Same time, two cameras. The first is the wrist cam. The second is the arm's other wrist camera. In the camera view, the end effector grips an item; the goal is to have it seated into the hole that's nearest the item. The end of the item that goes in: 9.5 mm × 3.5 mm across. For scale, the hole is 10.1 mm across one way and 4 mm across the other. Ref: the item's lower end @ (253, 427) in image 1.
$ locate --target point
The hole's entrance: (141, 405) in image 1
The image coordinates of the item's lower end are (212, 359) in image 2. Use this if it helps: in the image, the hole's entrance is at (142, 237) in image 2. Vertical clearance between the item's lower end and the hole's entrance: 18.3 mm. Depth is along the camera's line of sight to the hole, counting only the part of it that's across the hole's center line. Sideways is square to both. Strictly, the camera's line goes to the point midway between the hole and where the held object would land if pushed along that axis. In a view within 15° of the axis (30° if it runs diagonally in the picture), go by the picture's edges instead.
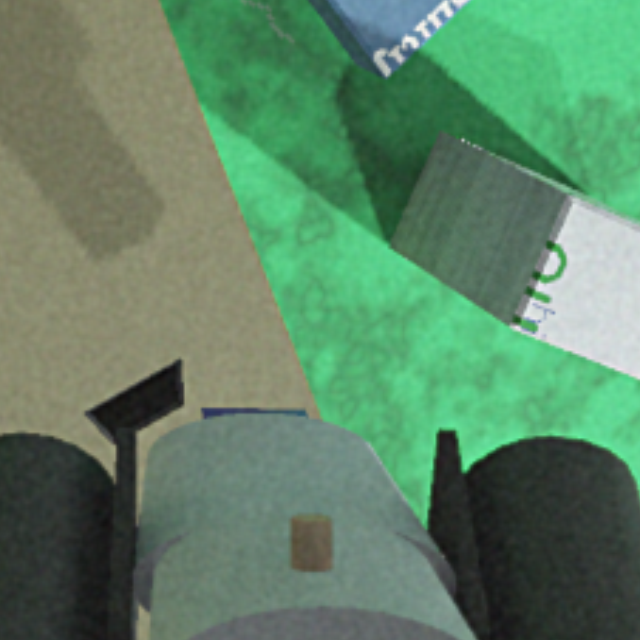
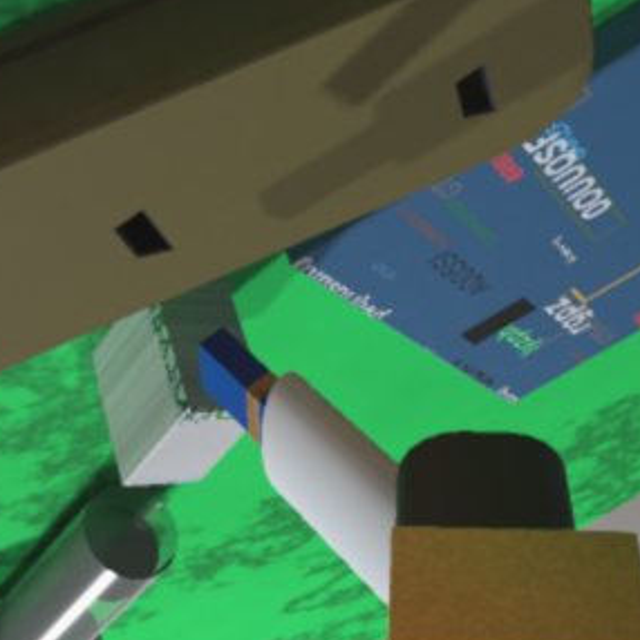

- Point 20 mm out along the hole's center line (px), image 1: (217, 493)
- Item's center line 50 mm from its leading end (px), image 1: (284, 547)
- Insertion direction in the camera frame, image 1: [-0.37, -0.12, 0.92]
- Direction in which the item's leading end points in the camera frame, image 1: [0.00, 0.16, 0.99]
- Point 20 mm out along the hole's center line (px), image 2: (179, 362)
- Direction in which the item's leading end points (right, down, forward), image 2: [-0.64, -0.41, 0.65]
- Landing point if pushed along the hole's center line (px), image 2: (177, 248)
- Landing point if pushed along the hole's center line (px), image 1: (180, 353)
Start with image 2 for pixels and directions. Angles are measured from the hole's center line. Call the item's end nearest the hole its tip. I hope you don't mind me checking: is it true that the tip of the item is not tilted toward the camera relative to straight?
Yes
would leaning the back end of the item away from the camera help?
yes
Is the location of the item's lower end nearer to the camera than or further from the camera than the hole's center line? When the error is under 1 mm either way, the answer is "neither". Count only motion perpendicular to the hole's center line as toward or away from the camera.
Further
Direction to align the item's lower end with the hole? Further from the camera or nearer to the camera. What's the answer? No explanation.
Nearer
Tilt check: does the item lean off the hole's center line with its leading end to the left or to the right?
Left
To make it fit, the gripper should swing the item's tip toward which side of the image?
Right
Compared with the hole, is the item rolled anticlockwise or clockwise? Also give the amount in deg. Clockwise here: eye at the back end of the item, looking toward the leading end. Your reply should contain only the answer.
Clockwise, 25°
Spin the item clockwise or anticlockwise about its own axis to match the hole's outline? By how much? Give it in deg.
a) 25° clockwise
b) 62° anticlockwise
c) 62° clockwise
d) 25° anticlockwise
d
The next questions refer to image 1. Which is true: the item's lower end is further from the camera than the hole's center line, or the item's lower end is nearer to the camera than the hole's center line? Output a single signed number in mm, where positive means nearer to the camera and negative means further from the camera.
1.0
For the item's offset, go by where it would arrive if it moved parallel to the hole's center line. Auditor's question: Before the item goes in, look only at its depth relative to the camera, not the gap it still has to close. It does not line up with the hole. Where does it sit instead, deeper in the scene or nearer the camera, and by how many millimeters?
Nearer the camera, 1.0 mm
